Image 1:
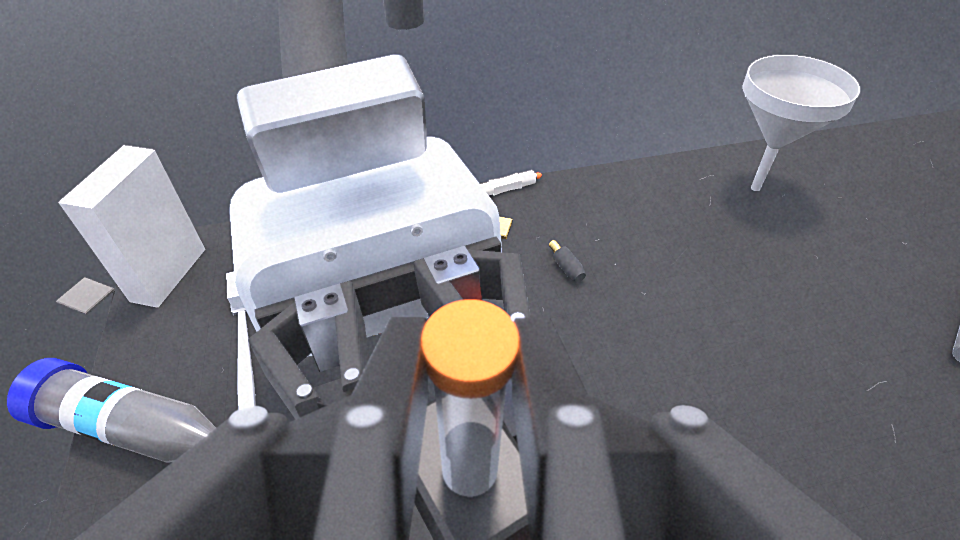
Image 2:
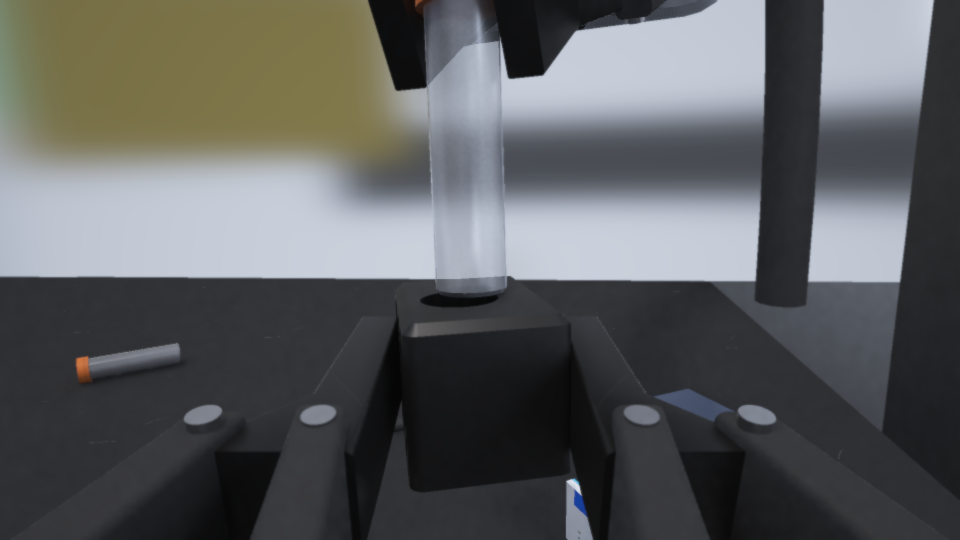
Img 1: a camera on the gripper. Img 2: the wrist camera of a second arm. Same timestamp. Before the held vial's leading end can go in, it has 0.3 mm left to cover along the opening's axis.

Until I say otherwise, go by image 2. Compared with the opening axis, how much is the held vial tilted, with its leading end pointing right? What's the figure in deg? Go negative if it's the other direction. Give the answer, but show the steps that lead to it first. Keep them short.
Leading end at [471, 291]
50 mm back along its center line: [462, 38]
If it were straight, that would be at [463, 37]
The difference has a component of 0.6 px left
At about 5.17 px/mm, that's 0.6 / 5.17 = 0.1 mm
Its back end leans asin(0.1 / 50) = 0° that way
Answer: 0
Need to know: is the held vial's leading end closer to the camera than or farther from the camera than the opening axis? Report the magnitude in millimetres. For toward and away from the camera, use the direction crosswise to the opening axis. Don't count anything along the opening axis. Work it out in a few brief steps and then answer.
Image 2: leading end at [471, 291], opening at [459, 298]
Image 1: leading end at [470, 469], opening at [470, 448]
Let g be the gap along the axis, d the offset away from image 2's camera, and s the offset to the right in image 2
s ≈ 2.6 mm
In image 2 it looks 1.4 mm out along the axis: 0.98 g + 0.21 d = 1.4
In image 1 it looks -5.5 mm out along the axis: 0.41 g - 0.85 d - 0.34 s = -5.5
Solving: g = 0.2 mm, d = 5.5 mm
Answer: farther, 5.5 mm
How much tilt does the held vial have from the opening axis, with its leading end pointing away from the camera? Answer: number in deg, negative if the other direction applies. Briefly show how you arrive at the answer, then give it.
Leading end at [471, 291]
50 mm back along its center line: [462, 38]
If it were straight, that would be at [463, 37]
The difference has a component of 1.1 px farther from the camera
At about 1.25 px/mm, that's 1.1 / 1.25 = 0.9 mm
Its back end leans asin(0.9 / 50) = 1° that way, so its leading end points closer to the camera
Answer: -1
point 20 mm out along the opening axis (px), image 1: [470, 413]
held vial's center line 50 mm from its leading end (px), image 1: [470, 372]
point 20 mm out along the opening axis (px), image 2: [455, 196]
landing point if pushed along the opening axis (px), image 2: [471, 292]
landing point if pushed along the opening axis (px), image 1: [470, 470]
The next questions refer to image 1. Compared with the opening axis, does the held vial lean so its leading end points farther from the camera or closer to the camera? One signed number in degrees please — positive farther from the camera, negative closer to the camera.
1
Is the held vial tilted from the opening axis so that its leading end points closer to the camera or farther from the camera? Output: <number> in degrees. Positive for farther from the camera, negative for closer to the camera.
1
